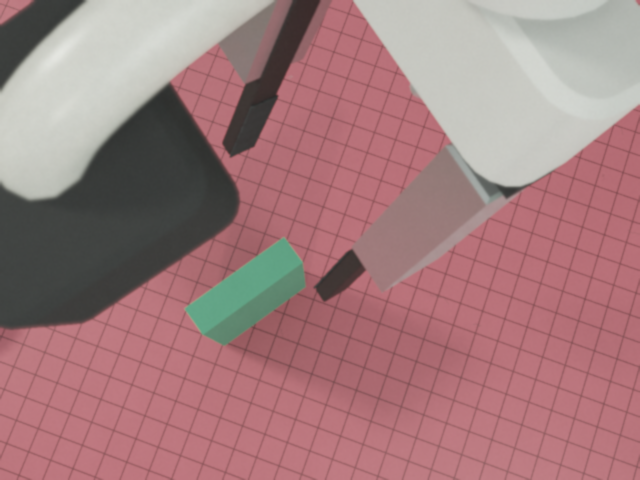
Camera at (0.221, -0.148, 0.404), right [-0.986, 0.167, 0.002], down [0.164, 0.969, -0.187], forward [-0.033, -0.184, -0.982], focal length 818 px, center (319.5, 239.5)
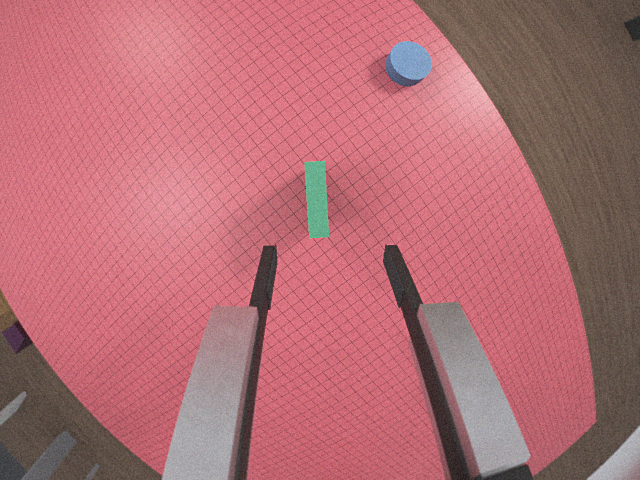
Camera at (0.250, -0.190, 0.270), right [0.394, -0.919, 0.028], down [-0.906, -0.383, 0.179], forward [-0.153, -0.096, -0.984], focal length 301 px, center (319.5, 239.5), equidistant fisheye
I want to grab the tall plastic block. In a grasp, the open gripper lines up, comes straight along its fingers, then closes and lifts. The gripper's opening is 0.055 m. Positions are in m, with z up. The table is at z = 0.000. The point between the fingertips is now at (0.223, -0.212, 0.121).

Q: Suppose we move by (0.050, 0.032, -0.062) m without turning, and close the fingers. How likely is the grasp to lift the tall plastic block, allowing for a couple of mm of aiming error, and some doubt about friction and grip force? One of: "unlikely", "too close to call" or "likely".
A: too close to call

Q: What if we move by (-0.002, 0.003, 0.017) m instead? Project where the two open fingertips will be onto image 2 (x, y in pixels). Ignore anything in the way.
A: (265, 262) and (384, 262)

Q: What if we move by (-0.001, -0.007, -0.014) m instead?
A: (290, 253) and (387, 252)

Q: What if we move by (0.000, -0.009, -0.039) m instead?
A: (297, 245) and (382, 245)

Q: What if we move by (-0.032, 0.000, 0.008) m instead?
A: (253, 311) and (360, 311)

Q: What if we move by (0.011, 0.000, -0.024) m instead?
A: (288, 227) and (382, 227)

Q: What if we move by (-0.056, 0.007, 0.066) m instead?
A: (191, 414) and (336, 422)

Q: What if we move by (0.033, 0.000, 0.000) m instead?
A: (301, 194) and (409, 195)

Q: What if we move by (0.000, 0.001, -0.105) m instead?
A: (289, 225) and (354, 225)
